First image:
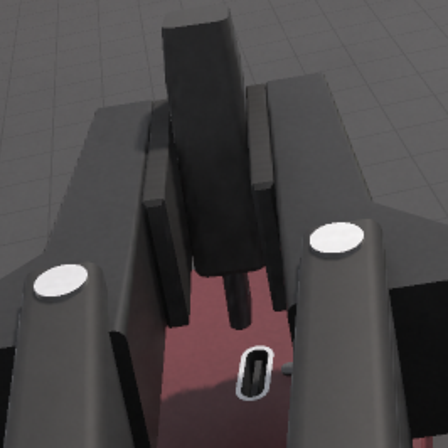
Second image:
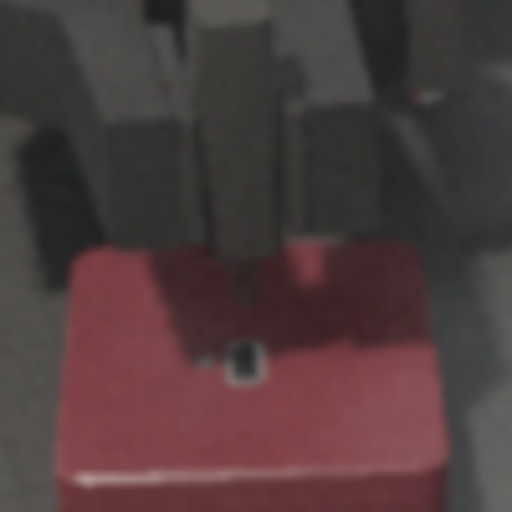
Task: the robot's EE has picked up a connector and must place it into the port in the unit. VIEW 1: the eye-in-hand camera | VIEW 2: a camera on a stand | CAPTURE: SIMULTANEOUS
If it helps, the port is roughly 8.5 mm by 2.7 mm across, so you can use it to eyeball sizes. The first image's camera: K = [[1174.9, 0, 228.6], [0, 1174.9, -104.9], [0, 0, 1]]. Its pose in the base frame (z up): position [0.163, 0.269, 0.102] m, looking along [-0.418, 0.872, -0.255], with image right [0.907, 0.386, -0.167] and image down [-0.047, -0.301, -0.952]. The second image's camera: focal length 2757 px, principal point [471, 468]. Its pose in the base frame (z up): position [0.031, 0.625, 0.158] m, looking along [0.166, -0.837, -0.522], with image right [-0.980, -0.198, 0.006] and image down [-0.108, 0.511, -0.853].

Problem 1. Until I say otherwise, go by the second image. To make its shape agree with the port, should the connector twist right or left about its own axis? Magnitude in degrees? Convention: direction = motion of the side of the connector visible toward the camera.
left, 8 degrees
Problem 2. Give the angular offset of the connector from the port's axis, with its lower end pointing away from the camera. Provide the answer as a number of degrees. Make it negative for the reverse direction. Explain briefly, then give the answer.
If it were straight, the connector would be seen about 62° from end-on
It's seen about 53° from end-on
Its top leans 62 - 53 = 9° towards the camera, so its lower end points away from the camera
Answer: +9
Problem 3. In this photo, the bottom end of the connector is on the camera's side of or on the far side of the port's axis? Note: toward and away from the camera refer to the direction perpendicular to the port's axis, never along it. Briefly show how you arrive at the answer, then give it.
The second image: lower end at [241, 285], port at [244, 363]
The first image: lower end at [241, 313], port at [255, 372]
Let g be the gap along the axis, d the offset away from the second image's camera, and s the offset to the right in the second image
s ≈ 0.0 mm
In the second image it looks 8.3 mm out along the axis: 0.87 g + 0.49 d = 8.3
In the first image it looks 6.5 mm out along the axis: 0.8 g - 0.58 d + 0.13 s = 6.5
Solving: g = 8.9 mm, d = 1.1 mm
Answer: far side
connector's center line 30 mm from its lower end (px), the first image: [202, 61]
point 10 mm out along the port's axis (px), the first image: [241, 299]
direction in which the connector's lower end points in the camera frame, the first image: [0.15, 0.98, 0.10]
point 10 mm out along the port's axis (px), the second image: [241, 281]
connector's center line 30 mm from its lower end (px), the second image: [231, 44]
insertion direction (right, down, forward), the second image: [-0.01, 0.85, 0.52]
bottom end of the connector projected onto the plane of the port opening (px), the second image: [245, 358]
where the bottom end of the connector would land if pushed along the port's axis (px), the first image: [253, 379]
